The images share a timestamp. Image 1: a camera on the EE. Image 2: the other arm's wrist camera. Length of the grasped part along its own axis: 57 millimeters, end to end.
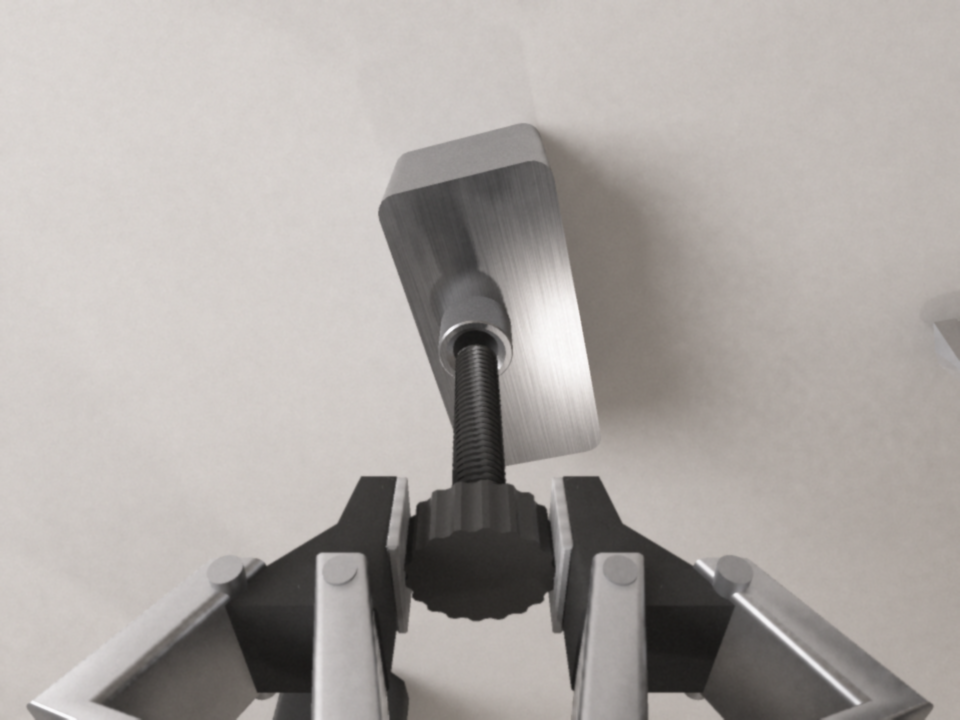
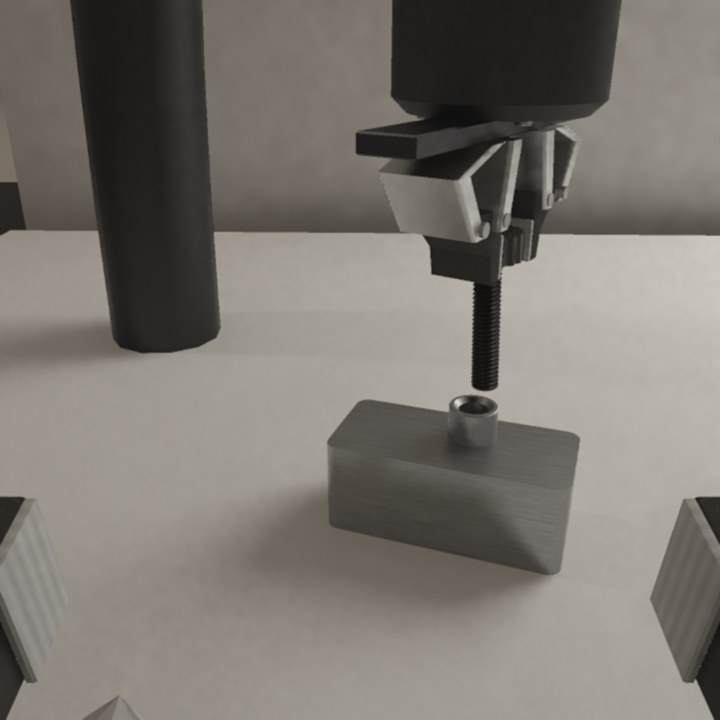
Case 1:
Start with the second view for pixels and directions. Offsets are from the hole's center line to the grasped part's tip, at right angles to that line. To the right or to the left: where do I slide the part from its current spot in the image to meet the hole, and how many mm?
To the left, 3 mm

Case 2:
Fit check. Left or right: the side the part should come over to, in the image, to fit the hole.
Left

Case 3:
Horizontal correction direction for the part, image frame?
left

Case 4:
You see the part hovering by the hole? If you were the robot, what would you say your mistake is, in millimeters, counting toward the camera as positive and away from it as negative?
+2 mm

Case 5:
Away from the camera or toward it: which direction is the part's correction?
Away from the camera.

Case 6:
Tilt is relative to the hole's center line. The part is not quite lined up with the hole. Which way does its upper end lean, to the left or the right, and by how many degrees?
To the left, 3°
